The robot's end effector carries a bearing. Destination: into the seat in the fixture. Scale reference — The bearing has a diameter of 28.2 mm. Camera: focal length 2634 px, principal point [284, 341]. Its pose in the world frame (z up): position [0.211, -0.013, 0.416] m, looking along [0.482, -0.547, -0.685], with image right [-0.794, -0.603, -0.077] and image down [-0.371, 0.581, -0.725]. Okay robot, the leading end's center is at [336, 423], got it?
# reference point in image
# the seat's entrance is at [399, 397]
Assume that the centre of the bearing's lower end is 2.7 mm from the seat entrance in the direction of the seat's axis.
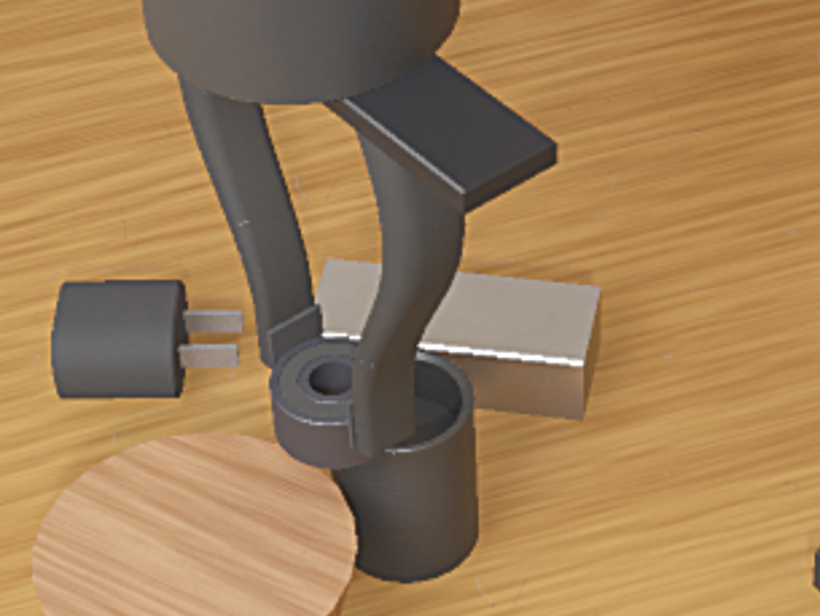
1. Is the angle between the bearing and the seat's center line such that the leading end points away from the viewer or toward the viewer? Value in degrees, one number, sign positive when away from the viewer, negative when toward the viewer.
0

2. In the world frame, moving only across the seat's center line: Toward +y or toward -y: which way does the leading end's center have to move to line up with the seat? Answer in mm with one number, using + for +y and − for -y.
-17

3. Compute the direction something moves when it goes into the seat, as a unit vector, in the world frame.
[0.00, 0.00, -1.00]

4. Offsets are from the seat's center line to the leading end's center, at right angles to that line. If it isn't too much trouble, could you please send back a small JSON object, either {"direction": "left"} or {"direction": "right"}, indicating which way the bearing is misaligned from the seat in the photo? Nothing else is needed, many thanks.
{"direction": "left"}

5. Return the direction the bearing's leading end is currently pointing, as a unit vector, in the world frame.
[0.00, 0.00, -1.00]

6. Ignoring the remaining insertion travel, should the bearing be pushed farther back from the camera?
Yes.

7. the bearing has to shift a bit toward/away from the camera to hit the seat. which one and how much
away, 10 mm

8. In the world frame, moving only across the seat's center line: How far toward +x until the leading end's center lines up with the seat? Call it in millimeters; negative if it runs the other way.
-5

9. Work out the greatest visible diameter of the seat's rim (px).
126

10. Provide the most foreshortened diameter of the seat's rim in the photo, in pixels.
88

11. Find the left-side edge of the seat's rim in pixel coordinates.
[336, 402]

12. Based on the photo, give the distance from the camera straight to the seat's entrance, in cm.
60.0 cm

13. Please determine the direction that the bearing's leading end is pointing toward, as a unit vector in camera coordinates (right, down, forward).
[0.08, 0.72, 0.68]

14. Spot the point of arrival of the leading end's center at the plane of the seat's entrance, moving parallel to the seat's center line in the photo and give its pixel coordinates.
[337, 432]

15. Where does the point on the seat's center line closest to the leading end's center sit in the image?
[398, 388]
